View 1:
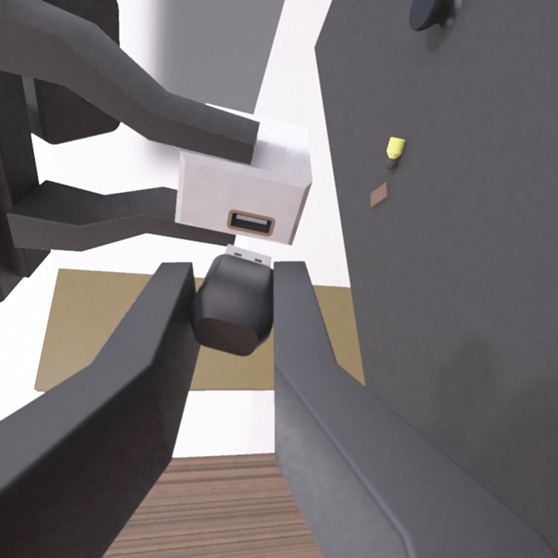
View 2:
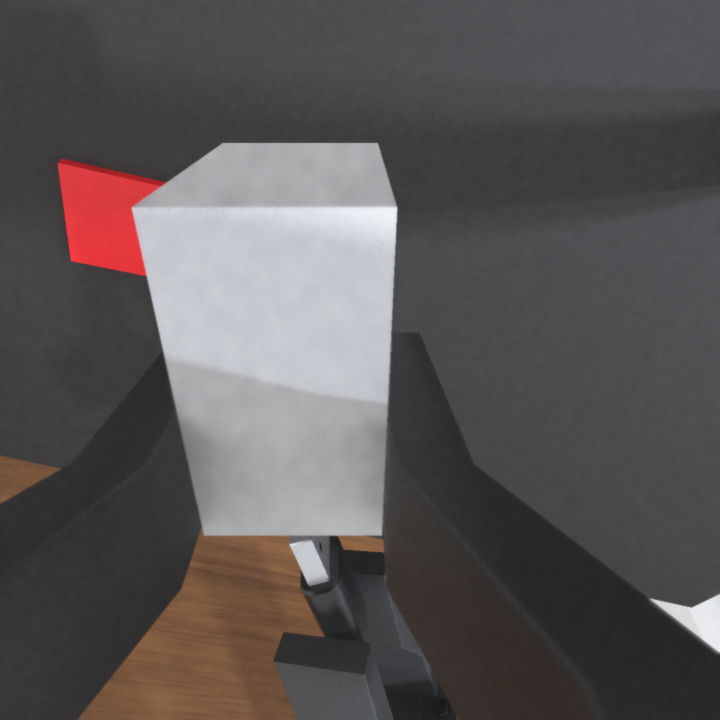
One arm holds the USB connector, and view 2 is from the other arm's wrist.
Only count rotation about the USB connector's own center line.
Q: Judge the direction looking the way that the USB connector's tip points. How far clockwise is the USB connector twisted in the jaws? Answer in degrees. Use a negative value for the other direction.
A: 17
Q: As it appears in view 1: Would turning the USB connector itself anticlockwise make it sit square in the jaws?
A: yes
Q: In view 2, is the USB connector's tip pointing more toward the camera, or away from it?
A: toward
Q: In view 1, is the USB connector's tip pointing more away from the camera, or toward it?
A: away
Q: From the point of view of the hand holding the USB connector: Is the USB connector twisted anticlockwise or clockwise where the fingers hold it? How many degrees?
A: 17° clockwise
